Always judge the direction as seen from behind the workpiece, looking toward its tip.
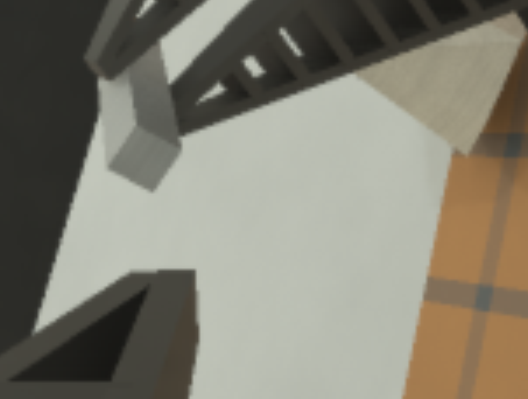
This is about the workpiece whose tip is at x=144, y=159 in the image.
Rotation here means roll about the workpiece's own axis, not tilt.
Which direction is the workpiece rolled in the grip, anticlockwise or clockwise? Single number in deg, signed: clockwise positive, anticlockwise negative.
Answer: 22
